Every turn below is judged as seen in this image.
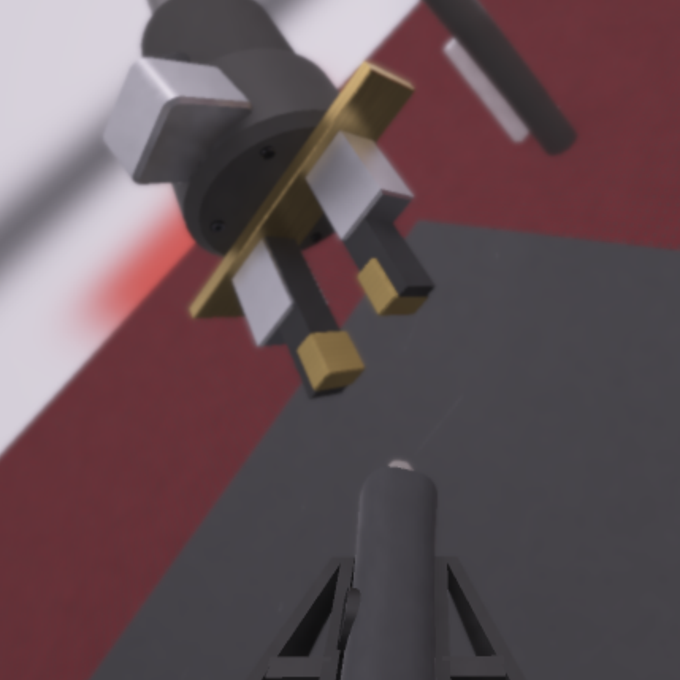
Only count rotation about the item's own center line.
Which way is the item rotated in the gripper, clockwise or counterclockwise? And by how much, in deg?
clockwise, 15 deg
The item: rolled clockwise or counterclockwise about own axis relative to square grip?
clockwise
